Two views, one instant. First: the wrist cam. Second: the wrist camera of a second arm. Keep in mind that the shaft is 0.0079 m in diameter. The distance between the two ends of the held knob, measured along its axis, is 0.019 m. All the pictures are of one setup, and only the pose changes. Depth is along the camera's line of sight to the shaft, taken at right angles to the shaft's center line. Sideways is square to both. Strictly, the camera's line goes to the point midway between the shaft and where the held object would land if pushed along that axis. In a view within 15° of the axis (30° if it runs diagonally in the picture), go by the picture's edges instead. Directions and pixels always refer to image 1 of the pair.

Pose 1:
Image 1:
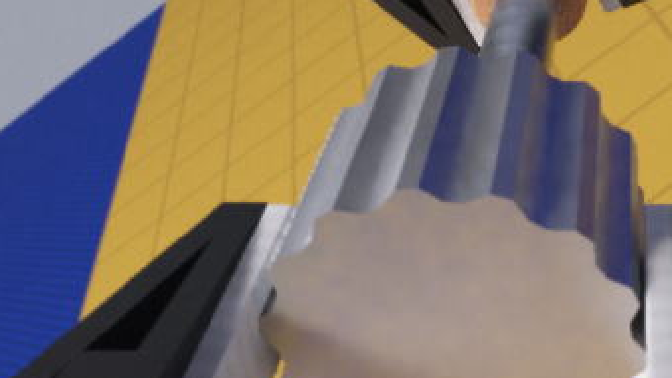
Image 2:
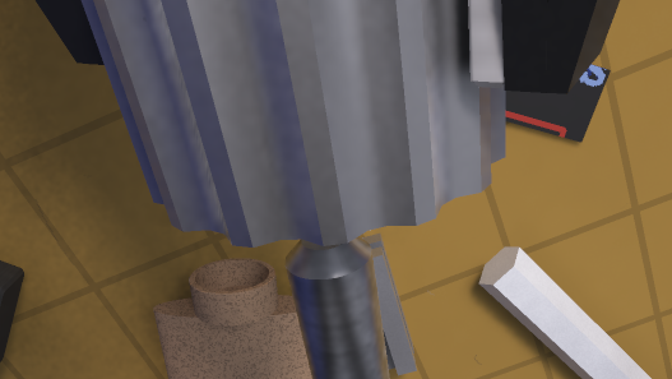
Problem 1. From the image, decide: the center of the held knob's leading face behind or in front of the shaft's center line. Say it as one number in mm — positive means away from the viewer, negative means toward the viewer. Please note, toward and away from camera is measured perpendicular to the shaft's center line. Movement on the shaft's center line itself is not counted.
1.5
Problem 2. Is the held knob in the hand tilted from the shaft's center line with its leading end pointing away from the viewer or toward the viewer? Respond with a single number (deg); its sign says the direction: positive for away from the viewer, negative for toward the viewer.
0
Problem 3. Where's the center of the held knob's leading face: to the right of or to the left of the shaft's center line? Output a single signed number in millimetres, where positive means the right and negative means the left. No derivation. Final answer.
-0.7
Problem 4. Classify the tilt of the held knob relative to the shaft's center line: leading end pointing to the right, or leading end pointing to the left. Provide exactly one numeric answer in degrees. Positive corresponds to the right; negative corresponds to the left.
0
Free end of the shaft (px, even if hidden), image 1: [503, 130]
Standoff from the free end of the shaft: 6.8 mm

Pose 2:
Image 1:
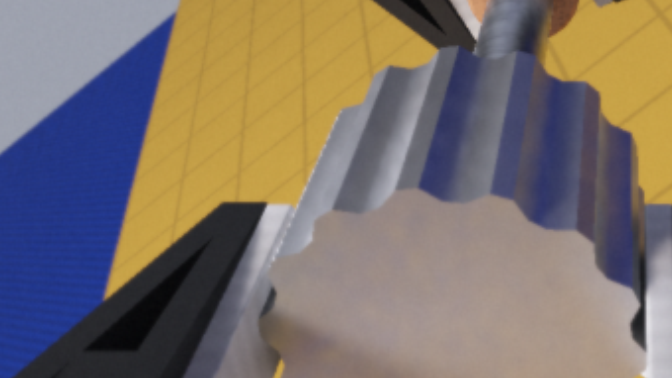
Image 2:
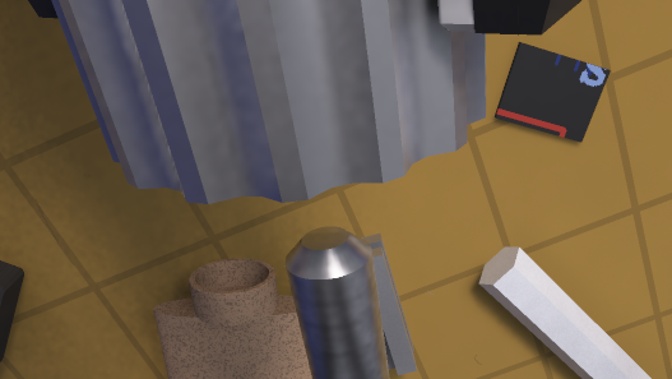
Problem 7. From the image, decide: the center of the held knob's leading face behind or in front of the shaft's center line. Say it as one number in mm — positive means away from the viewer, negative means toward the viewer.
0.0
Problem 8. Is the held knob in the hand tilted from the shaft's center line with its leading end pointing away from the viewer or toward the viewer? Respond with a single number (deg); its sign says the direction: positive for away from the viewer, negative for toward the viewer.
0
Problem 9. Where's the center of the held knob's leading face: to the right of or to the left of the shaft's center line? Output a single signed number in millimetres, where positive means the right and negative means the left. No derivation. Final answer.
0.0
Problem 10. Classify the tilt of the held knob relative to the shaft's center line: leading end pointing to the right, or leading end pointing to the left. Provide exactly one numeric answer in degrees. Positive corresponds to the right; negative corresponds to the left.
0
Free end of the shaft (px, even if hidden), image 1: [497, 120]
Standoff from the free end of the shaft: 10.4 mm

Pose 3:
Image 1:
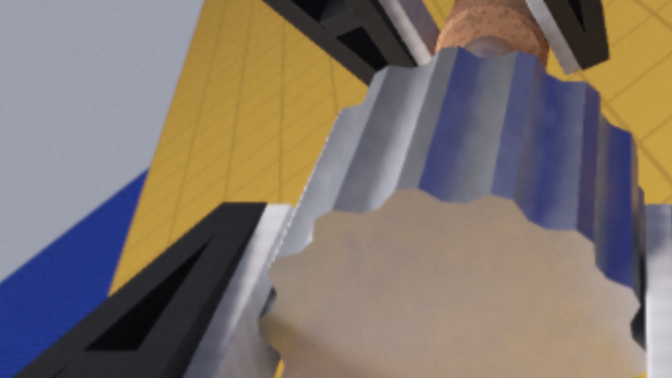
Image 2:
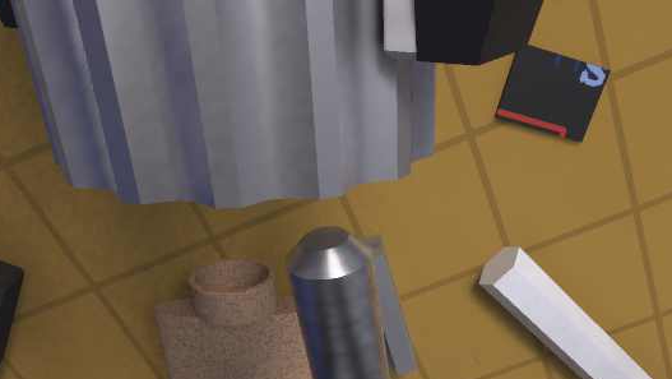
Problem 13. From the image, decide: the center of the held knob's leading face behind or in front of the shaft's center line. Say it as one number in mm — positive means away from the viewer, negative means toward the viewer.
-3.2
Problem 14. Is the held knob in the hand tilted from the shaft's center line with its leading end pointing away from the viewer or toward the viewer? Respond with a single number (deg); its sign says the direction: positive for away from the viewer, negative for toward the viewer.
-9
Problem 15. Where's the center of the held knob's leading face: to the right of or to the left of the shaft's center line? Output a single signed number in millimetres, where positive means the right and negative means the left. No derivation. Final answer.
2.6
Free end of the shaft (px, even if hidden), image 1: [461, 163]
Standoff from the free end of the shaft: 8.8 mm

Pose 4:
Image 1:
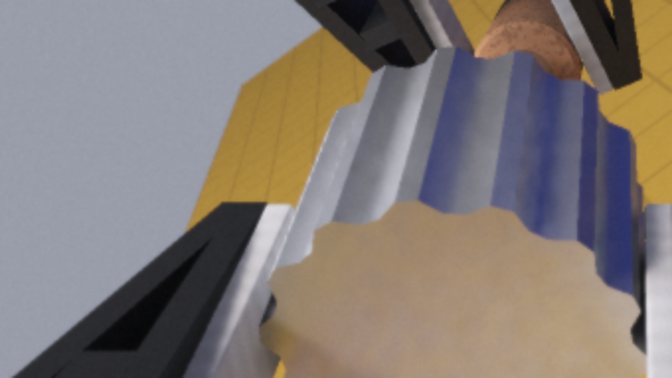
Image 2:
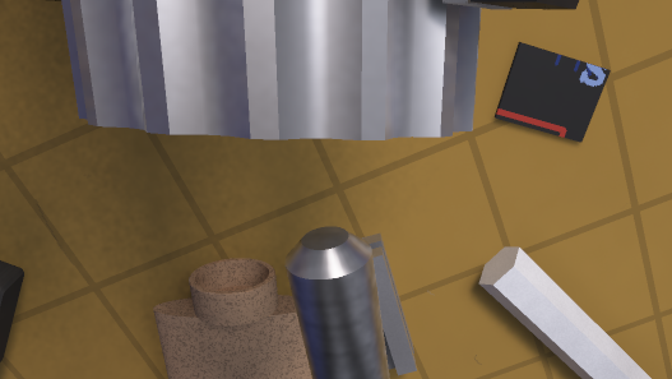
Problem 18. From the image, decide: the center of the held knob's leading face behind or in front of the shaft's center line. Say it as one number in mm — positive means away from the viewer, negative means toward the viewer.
-1.5
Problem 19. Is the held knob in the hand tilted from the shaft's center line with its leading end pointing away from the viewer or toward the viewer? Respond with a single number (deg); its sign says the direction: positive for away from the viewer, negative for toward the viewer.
-16
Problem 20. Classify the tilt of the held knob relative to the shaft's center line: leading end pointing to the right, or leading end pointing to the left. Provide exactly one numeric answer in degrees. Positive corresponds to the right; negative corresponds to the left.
-8
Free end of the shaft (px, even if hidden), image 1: [494, 153]
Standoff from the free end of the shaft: 10.9 mm

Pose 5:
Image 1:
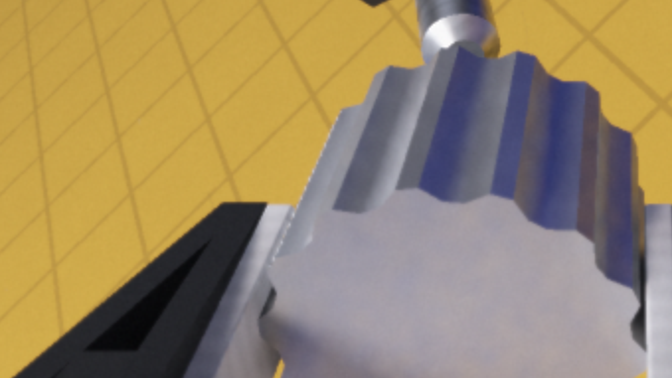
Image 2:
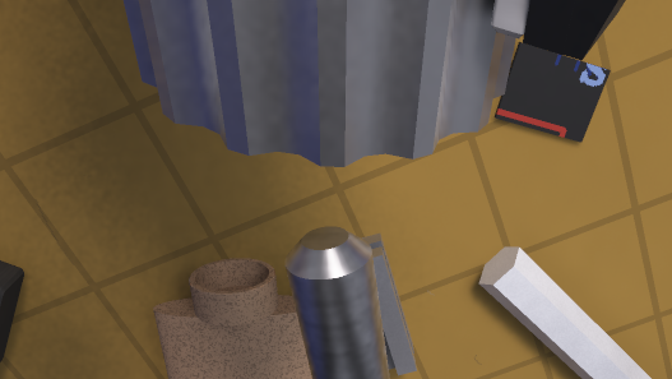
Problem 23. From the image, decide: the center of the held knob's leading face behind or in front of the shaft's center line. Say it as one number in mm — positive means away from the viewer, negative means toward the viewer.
4.8
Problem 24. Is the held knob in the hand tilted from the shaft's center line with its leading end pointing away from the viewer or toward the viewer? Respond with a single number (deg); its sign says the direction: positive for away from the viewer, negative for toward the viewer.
6
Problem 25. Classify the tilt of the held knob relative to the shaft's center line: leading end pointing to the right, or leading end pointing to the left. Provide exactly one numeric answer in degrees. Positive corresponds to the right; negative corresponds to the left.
13
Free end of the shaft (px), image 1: [463, 58]
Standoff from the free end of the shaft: 13.3 mm
